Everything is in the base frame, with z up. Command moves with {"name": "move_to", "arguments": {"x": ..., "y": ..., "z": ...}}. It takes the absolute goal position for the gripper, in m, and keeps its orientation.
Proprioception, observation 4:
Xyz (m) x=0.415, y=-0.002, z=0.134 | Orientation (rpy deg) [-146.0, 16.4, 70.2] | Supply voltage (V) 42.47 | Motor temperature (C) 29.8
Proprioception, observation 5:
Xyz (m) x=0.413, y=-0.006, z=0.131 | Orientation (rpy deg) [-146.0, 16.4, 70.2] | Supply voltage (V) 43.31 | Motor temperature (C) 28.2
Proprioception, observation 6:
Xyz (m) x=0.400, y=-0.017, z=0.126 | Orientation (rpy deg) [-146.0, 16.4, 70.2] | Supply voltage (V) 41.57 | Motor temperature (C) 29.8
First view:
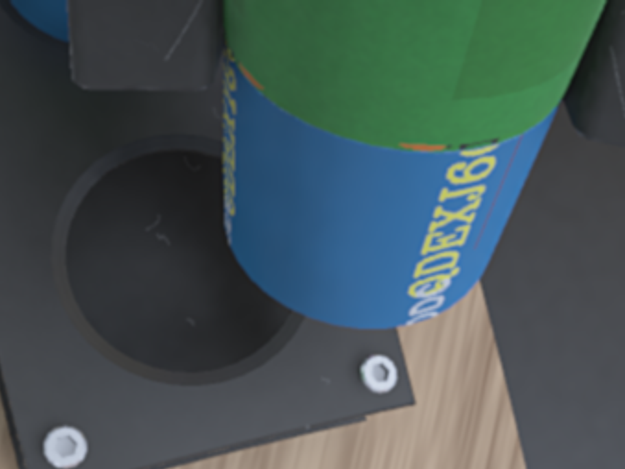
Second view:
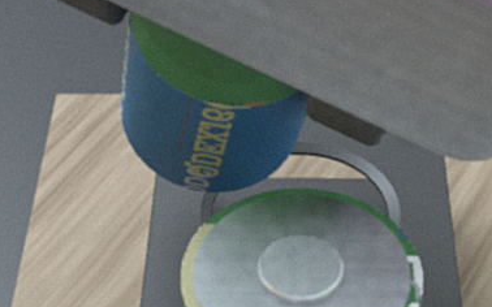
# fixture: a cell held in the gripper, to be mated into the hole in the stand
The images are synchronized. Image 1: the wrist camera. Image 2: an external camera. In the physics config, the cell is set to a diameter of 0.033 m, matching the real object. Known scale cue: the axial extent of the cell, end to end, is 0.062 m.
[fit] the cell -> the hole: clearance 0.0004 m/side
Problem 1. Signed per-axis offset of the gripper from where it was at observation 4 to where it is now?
x=-0.015, y=-0.015, z=-0.008
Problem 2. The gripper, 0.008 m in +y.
{"name": "move_to", "arguments": {"x": 0.400, "y": -0.009, "z": 0.126}}
